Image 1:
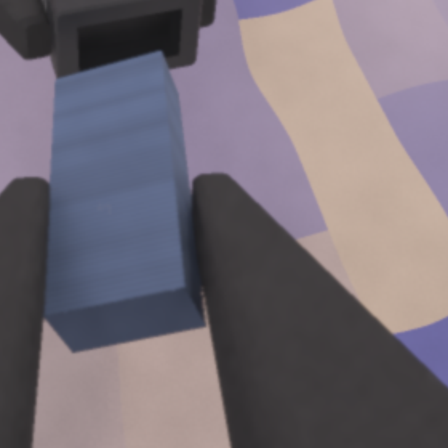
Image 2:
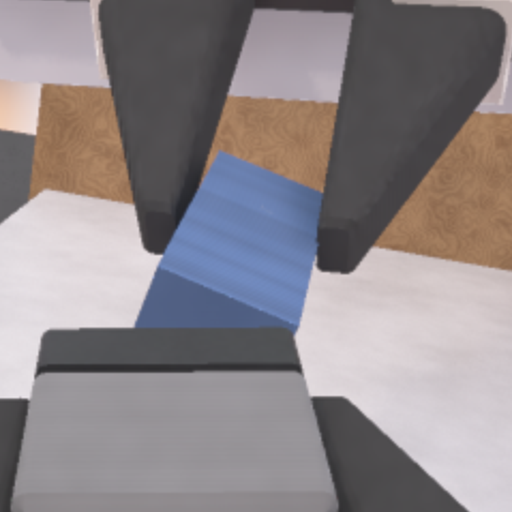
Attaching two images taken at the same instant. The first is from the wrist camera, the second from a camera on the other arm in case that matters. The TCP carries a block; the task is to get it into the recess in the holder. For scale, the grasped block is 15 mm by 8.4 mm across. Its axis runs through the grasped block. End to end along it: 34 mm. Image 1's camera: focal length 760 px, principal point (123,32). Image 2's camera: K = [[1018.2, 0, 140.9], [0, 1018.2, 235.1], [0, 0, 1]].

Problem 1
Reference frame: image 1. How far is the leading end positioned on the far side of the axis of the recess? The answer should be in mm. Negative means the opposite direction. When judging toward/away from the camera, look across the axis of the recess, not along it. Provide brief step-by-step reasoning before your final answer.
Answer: Image 1: leading end at (117,86), recess at (130,41)
Image 2: leading end at (213,329), recess at (167,400)
Let g be the gap along the axis, d the offset away from image 1's camera, and s the offset to the right in image 1
s ≈ -4.1 mm
In image 1 it looks 4.8 mm out along the axis: 0.7 g + 0.71 d + 0.02 s = 4.8
In image 2 it looks 6.8 mm out along the axis: 0.56 g - 0.79 d + 0.26 s = 6.8
Solving: g = 9.9 mm, d = -2.9 mm
So: -2.9
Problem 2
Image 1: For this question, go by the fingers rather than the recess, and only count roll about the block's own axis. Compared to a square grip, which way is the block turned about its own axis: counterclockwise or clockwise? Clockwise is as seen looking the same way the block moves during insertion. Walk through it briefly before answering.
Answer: Across its leading end, its midline runs from (66,99) to (170,72)
Square in the fingers, that would run from (62,87) to (172,85)
So it's rolled about 19° counterclockwise
So: counterclockwise
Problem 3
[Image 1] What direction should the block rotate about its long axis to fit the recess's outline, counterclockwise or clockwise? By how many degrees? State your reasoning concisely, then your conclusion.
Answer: Across its leading end, its midline runs from (66,99) to (170,72)
Matched to the recess, that would run from (62,87) to (172,85)
So it's rolled about 19° counterclockwise
So: clockwise, 19°
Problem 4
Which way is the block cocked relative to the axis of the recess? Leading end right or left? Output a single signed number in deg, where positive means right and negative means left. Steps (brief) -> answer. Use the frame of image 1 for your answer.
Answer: Leading end at (117,86)
30 mm back along its center line: (124,286)
If it were straight, that would be at (192,277)
The difference has a component of 65.8 px left
At about 9.34 px/mm, that's 65.8 / 9.34 = 7.0 mm
Its rear end leans asin(7.0 / 30) = 13° that way, so its leading end points right
So: 13
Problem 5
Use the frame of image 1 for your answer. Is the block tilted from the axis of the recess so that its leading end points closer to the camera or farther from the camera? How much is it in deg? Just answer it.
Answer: farther, 4°
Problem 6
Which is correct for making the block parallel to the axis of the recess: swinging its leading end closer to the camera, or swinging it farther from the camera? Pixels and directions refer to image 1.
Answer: closer
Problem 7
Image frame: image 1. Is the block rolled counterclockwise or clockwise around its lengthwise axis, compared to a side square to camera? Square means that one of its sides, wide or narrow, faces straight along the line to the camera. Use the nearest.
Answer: counterclockwise
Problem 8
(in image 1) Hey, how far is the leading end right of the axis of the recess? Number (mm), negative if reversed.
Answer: -4.1
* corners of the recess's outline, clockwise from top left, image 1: (76,27), (182,8), (179,55), (79,74)
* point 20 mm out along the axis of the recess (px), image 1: (173,141)
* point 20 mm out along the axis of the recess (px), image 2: (163,297)
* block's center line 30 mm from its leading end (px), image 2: (257,212)
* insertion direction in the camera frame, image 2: [0.00, 0.42, -0.91]
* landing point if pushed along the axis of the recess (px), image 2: (219,385)
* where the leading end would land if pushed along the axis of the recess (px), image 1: (99,39)
